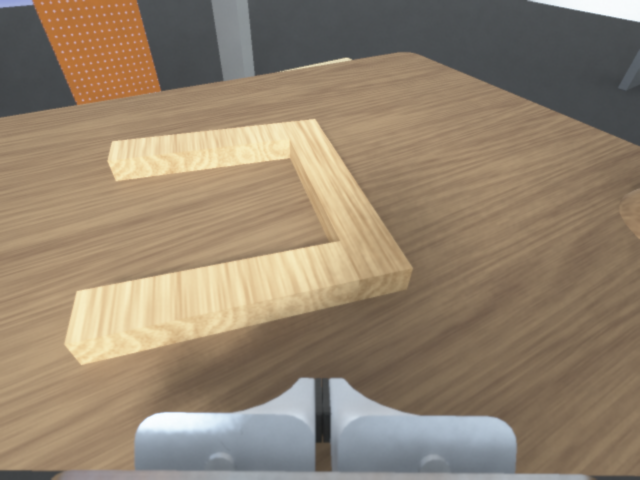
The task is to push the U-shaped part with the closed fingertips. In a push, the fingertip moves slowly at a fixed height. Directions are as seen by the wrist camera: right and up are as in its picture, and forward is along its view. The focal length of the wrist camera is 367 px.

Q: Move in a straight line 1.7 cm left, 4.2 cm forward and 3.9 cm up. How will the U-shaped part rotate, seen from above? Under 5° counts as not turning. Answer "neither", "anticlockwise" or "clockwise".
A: neither
